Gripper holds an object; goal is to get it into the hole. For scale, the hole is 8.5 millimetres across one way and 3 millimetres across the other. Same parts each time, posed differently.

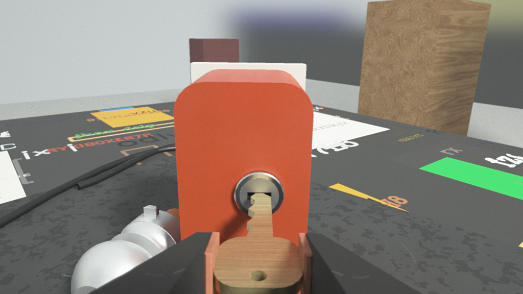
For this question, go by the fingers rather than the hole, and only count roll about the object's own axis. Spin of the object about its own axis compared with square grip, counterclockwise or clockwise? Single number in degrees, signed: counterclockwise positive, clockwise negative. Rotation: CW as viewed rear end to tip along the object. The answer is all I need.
0

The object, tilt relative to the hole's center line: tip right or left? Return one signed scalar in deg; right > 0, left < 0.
0

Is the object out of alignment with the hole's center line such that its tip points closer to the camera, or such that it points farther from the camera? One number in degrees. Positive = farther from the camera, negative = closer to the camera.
0

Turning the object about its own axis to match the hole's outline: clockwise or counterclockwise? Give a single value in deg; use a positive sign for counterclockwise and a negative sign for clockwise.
0
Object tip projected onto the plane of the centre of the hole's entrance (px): [259, 196]
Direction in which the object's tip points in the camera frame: [0.00, -0.30, 0.96]

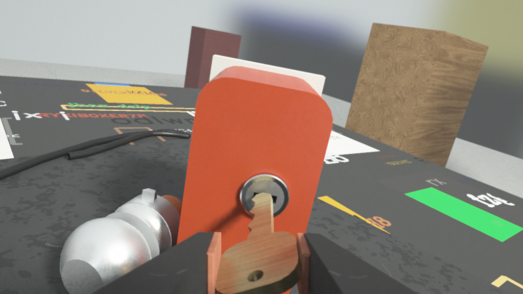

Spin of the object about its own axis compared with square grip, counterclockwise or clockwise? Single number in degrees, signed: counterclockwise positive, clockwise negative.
20

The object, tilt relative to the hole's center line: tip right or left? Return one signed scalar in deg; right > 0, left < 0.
1

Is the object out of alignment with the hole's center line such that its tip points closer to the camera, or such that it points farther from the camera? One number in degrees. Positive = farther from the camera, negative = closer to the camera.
0

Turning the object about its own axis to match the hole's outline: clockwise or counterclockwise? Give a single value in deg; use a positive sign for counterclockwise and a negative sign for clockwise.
-30
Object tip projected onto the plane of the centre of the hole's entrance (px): [260, 194]
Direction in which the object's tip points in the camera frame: [0.01, -0.29, 0.96]

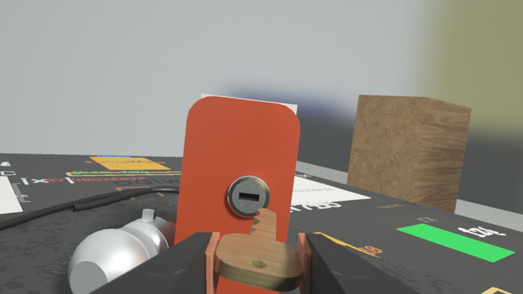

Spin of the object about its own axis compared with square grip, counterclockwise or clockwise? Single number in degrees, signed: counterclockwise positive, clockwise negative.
-11

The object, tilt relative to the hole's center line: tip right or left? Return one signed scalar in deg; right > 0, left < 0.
3

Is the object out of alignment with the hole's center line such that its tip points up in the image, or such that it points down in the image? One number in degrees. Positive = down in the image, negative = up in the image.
-2

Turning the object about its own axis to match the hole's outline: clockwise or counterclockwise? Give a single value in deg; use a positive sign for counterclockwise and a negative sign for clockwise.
5
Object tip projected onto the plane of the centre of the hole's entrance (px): [263, 198]
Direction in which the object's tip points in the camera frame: [0.05, -0.12, 0.99]

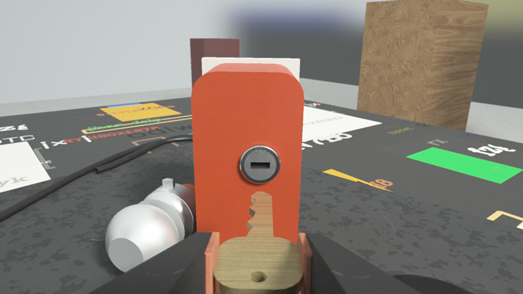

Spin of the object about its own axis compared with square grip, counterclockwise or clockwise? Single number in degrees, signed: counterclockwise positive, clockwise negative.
0

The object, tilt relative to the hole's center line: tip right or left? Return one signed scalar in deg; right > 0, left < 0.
0

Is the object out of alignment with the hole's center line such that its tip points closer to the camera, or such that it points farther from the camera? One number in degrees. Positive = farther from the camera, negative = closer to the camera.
-1

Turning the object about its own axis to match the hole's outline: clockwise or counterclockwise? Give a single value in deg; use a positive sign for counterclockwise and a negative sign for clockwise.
0
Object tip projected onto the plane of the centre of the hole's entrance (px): [260, 164]
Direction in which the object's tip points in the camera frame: [0.01, -0.31, 0.95]
